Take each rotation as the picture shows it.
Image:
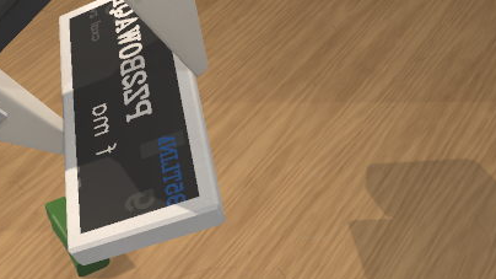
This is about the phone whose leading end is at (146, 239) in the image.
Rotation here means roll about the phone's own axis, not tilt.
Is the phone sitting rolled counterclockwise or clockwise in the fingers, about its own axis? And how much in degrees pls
Clockwise, 19 deg
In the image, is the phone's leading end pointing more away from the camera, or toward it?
Toward
